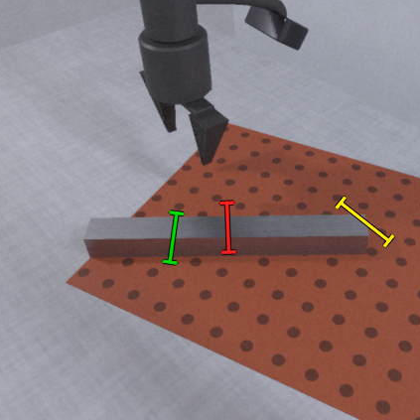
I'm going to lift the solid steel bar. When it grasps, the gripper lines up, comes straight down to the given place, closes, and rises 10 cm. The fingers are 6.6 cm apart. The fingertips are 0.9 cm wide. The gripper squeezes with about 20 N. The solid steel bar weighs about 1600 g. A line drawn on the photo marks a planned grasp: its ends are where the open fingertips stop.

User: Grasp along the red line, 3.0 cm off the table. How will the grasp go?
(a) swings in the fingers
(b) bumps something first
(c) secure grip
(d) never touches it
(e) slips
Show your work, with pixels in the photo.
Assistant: Open fingertips: (226, 202) and (228, 252)
Way in: clear.
Between the pads: nothing. They close 0.4 cm short of it.
Answer: d
